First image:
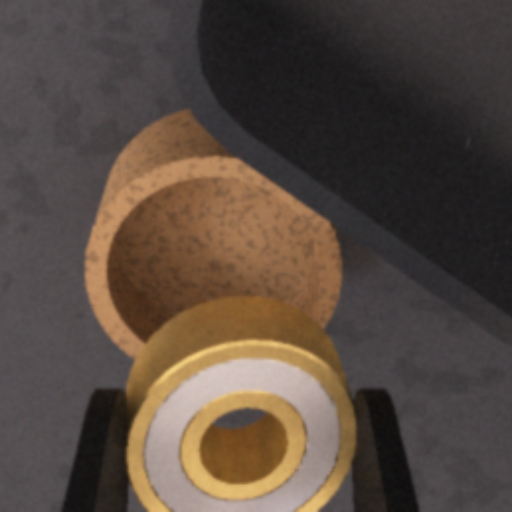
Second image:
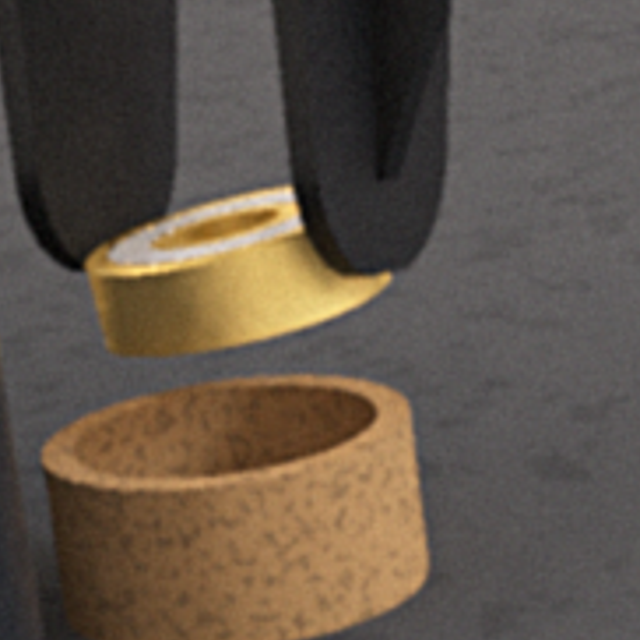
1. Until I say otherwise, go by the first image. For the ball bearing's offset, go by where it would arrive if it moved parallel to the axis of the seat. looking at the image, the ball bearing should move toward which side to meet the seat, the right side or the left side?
the left side
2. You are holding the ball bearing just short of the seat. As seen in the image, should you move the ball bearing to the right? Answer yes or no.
No
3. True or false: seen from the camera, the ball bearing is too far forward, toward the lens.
False
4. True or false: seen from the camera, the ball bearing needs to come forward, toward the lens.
True
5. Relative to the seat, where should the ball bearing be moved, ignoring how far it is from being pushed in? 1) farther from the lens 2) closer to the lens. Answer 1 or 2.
2
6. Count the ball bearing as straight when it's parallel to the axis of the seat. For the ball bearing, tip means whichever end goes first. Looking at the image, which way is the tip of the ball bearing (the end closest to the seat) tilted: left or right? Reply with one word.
left
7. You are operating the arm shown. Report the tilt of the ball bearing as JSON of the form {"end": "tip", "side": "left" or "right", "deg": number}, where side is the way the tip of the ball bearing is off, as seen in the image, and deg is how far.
{"end": "tip", "side": "left", "deg": 7}
